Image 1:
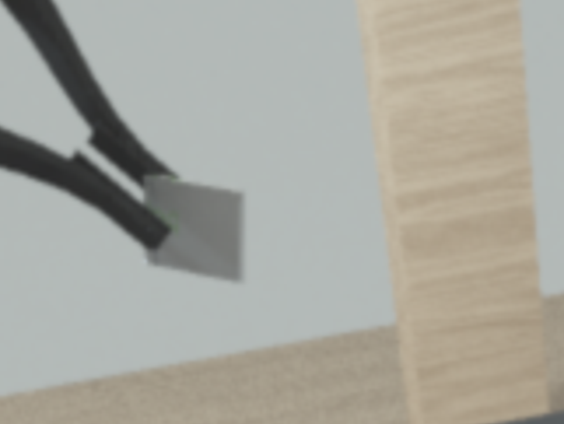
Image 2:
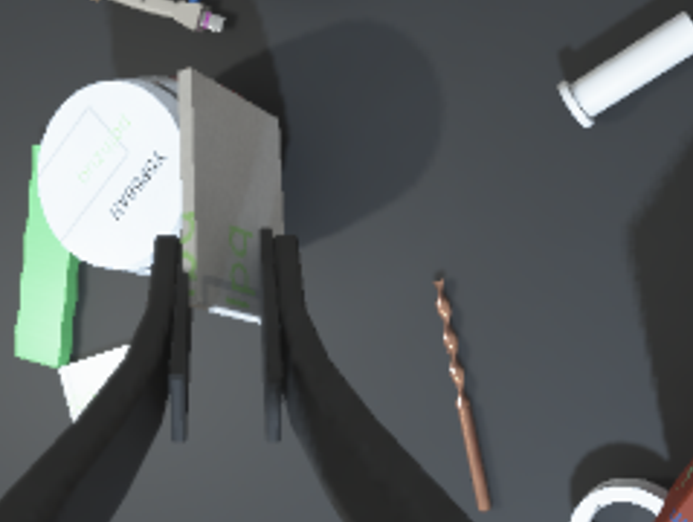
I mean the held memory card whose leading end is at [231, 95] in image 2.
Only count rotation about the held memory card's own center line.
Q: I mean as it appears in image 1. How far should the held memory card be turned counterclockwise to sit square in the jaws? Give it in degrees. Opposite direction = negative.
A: 31.9
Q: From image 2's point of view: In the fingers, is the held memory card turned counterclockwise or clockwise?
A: counterclockwise
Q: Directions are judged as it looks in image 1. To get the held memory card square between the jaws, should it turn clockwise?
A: no
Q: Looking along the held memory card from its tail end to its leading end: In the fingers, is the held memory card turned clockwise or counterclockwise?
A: counterclockwise
